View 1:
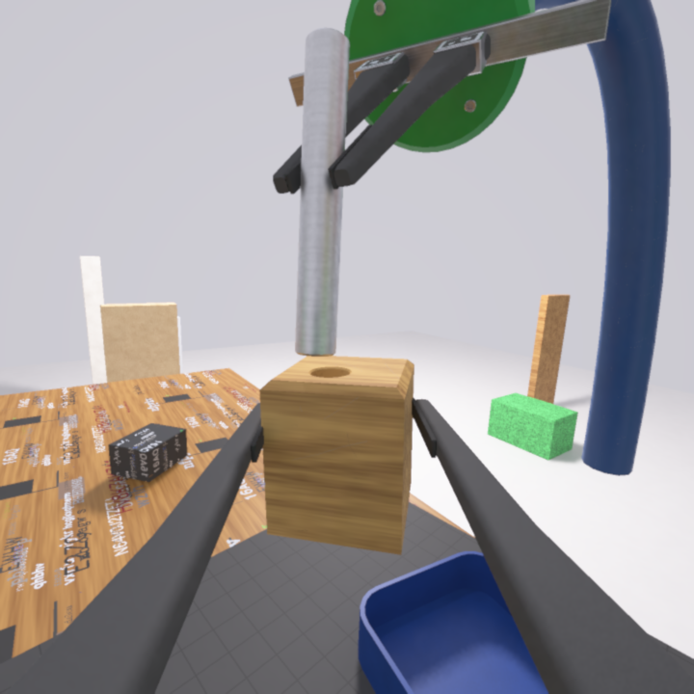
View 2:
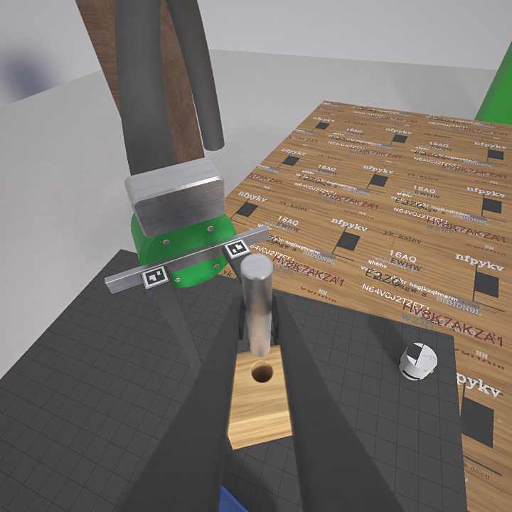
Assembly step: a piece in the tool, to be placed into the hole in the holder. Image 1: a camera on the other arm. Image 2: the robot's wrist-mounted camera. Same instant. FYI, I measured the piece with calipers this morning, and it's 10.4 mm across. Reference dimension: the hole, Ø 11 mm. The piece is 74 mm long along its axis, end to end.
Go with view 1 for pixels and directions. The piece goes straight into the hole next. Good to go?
Not yet. Swing the piece's rear end 3° to the left and 5° nearer to the camera, pivoting on its tip. Move the piece 3.8 mm to the right and 8.8 mm further from the camera. Then slide it straight in.
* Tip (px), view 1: (315, 354)
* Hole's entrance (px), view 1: (330, 371)
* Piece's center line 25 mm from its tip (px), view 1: (319, 253)
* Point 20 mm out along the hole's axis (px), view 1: (329, 299)
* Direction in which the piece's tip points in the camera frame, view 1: [-0.05, 0.99, 0.10]
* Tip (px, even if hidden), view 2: (260, 347)
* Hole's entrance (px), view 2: (261, 371)
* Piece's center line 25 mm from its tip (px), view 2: (259, 327)
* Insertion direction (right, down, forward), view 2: [0.02, 0.68, 0.73]
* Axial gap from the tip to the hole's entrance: 7.0 mm
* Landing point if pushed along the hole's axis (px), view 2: (260, 353)
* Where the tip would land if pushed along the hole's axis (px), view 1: (316, 380)
